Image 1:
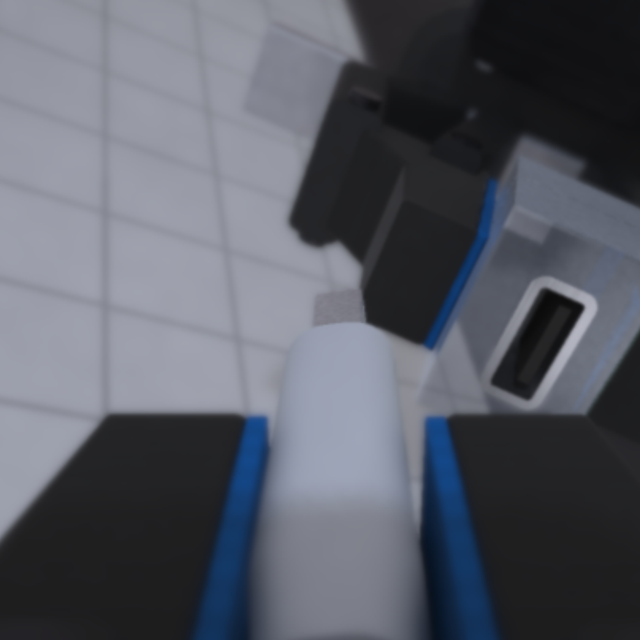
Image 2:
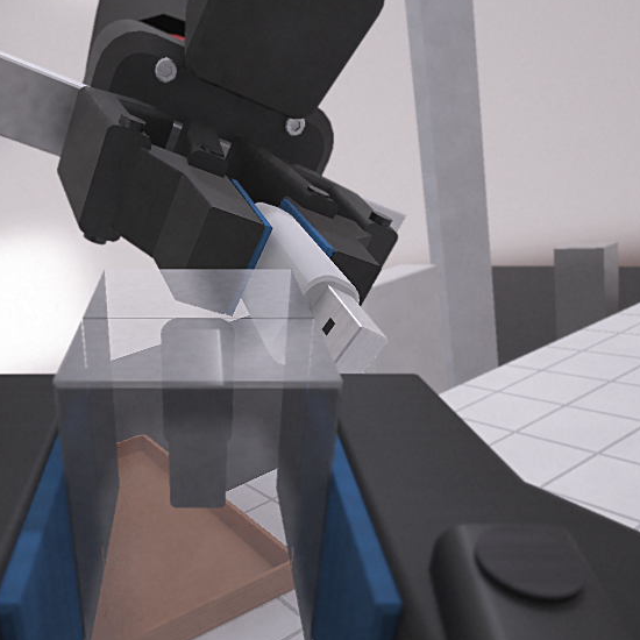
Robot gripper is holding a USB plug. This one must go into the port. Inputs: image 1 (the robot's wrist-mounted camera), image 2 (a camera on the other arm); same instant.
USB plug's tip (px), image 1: (346, 349)
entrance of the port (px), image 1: (535, 345)
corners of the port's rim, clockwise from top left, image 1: (542, 285), (587, 305), (529, 402), (488, 383)
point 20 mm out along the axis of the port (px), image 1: (535, 440)
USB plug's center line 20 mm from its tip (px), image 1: (345, 447)
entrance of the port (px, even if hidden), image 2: (197, 385)
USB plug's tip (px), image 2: (346, 373)
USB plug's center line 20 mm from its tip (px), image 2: (297, 300)
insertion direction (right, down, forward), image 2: [0.00, 0.45, -0.89]
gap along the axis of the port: 11 mm
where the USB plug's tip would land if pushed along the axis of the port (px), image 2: (368, 418)
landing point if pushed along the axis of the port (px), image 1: (366, 307)
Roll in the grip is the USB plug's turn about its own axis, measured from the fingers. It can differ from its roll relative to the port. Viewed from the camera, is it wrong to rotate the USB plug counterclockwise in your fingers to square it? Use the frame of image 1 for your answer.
Yes
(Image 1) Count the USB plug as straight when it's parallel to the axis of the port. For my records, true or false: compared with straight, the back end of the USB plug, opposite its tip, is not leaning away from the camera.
True
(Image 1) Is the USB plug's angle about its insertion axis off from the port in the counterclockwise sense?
Yes.
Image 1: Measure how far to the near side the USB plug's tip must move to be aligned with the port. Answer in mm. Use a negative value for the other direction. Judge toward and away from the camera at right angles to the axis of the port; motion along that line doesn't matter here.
0
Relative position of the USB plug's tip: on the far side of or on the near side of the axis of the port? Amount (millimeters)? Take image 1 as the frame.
0 mm
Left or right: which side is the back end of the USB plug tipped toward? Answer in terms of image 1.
Right
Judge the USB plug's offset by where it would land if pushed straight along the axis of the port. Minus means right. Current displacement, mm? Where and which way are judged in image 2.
-16 mm
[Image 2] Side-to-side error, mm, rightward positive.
16 mm
